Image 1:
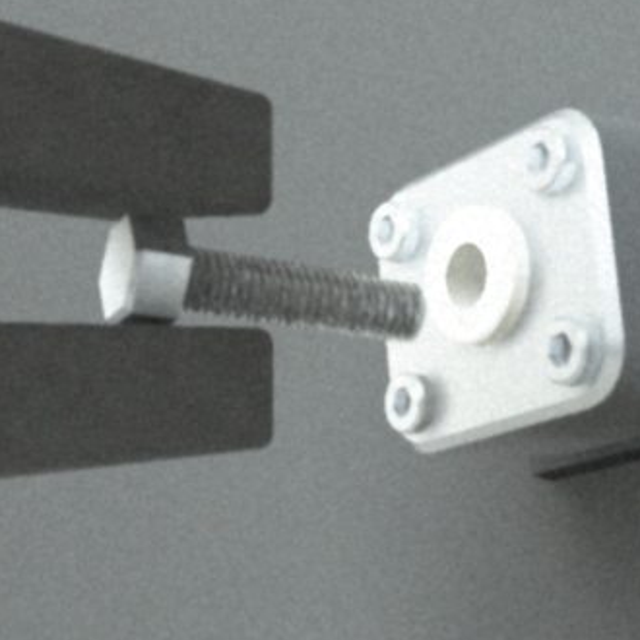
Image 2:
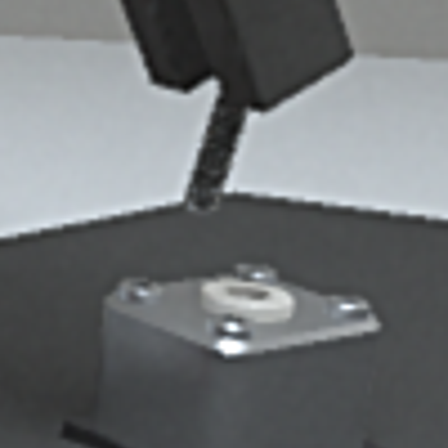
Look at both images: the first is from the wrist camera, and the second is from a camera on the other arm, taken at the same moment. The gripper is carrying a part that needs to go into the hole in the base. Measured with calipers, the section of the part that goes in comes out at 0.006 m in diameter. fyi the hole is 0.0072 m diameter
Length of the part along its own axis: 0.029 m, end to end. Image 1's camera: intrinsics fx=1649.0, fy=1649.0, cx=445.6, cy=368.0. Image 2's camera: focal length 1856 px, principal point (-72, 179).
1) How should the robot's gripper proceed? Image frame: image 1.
Swing the part's back end 4° down in the image and 10° toward the camera, pivoting on its tip. Move the part 4.2 mm up in the image and 7.8 mm away from the camera. Then guide it straight in.
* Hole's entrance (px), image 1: (465, 275)
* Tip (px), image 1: (412, 313)
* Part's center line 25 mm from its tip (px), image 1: (160, 274)
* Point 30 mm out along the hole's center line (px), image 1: (211, 250)
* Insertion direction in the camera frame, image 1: [0.78, 0.04, 0.62]
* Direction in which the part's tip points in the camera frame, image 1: [0.87, 0.12, 0.47]
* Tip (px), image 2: (198, 209)
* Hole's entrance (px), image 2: (247, 292)
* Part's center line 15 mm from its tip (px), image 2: (228, 116)
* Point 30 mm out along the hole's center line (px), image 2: (271, 101)
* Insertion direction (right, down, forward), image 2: [-0.08, 0.97, 0.22]
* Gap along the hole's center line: 12.3 mm
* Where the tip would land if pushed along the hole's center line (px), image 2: (189, 286)
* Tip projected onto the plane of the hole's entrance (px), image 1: (511, 321)

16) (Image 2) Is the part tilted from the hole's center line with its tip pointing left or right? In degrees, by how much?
Left, 11°

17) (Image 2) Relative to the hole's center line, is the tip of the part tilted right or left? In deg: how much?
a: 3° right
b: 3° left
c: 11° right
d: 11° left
d
